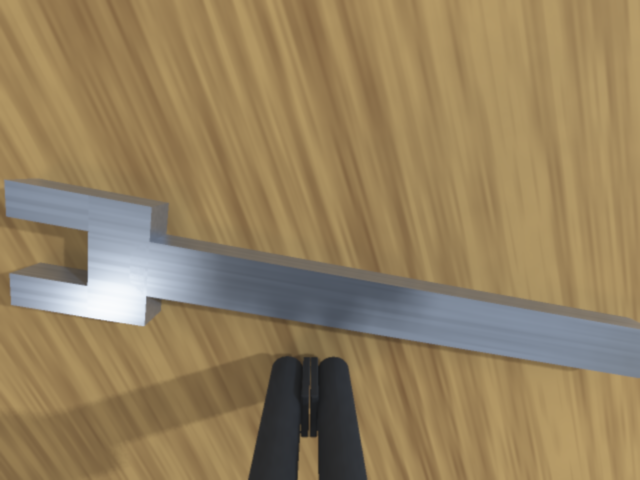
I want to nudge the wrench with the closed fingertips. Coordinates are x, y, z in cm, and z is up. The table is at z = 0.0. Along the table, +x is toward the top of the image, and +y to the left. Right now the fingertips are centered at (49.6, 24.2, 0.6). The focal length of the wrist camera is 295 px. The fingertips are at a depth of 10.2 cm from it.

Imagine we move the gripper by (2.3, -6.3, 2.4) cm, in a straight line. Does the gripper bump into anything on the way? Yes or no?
No
